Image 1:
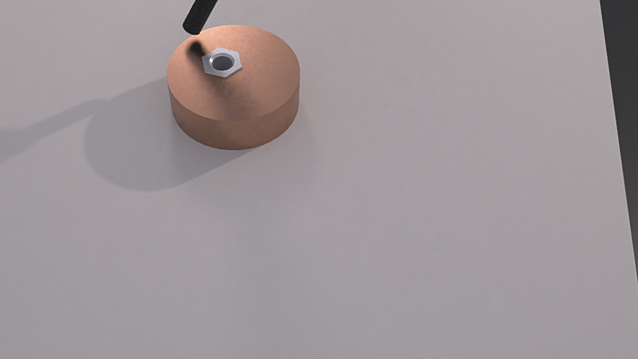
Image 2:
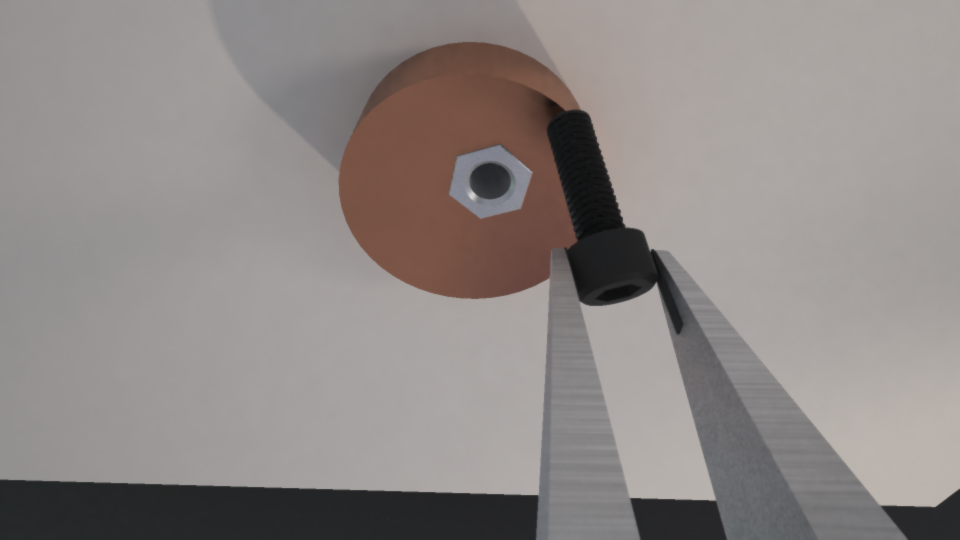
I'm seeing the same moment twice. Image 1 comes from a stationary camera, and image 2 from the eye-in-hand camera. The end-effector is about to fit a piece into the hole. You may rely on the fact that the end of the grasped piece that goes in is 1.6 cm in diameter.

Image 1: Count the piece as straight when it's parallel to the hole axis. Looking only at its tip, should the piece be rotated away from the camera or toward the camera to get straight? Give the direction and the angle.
Away from the camera, 5°

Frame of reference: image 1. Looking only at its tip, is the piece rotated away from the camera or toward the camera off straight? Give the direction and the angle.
Toward the camera, 5°

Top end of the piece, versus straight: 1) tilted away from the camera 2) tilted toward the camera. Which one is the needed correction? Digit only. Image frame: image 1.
2

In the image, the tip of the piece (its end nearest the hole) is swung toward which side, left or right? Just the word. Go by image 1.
left

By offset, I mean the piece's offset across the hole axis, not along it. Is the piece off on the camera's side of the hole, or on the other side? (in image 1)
the other side

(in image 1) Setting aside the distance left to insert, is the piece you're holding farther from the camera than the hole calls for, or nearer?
Farther

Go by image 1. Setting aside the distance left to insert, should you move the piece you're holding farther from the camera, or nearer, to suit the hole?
Nearer

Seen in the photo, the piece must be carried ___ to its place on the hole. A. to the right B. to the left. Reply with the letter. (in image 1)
A
